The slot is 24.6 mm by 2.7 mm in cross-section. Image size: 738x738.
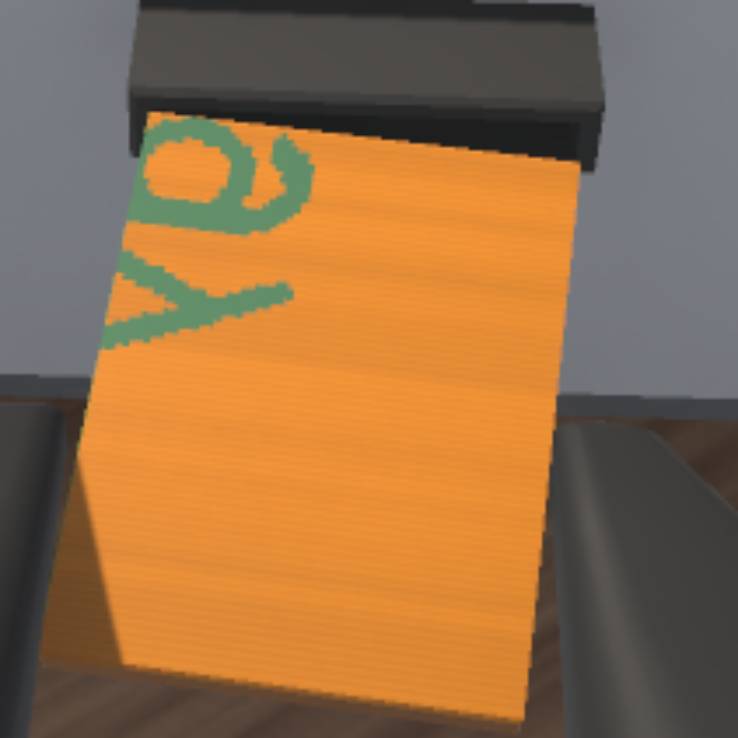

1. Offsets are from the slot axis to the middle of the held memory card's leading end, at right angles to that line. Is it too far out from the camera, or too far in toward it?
Too far in toward the camera, 2 mm.

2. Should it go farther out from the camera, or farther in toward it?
Farther out from the camera, 2 mm.

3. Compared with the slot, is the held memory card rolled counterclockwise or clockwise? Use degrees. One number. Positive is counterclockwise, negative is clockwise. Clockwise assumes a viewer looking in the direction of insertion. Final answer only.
0

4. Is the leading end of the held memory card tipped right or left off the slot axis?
Right

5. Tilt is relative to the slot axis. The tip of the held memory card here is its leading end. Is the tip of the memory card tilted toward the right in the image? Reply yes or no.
yes

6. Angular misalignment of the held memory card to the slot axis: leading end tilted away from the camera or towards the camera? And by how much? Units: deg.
Towards, 19 deg
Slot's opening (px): [364, 134]
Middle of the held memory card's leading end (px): [363, 145]
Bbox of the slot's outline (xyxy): [149, 108, 581, 159]
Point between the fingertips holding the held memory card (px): [307, 439]
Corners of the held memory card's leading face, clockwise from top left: [149, 109], [581, 160], [576, 180], [152, 129]
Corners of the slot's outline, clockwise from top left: [149, 108], [581, 122], [575, 159], [151, 145]
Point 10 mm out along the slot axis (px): [362, 250]
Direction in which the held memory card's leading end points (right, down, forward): [0.15, -0.88, 0.44]
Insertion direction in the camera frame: [0.03, -0.70, 0.72]
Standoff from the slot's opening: 3 mm
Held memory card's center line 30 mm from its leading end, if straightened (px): [358, 561]
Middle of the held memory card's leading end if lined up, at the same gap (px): [363, 173]
